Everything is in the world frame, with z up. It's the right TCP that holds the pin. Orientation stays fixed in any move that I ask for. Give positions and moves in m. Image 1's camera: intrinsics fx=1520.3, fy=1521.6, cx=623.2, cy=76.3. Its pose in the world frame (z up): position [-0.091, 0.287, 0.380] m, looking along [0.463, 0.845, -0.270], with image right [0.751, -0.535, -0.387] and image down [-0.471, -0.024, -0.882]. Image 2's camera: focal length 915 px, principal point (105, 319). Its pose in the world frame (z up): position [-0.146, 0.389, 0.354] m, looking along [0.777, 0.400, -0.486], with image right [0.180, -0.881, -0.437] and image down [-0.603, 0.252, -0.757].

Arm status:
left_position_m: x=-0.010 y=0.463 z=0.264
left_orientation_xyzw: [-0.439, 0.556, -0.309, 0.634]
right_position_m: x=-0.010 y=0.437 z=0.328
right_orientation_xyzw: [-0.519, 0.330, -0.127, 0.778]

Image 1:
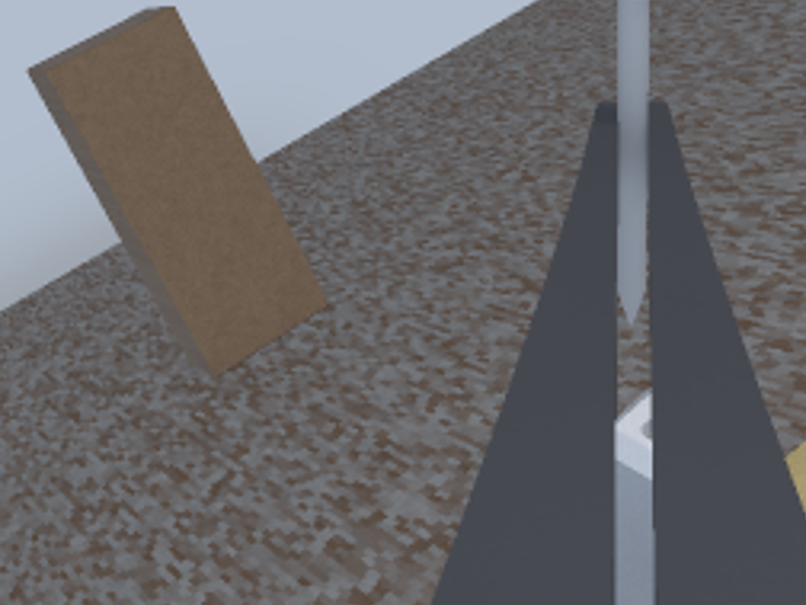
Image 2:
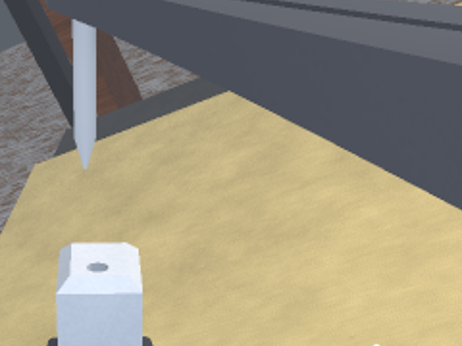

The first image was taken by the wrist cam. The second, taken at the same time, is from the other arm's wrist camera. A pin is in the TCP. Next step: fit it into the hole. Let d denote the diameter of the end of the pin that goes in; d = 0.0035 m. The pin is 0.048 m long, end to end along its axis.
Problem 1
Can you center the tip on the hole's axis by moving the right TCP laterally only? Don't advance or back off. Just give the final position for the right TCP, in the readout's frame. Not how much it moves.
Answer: x=-0.007 y=0.436 z=0.327

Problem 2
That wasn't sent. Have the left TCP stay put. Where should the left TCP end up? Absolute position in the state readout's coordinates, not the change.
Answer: x=-0.010 y=0.463 z=0.264

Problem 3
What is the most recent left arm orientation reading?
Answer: [-0.439, 0.556, -0.309, 0.634]
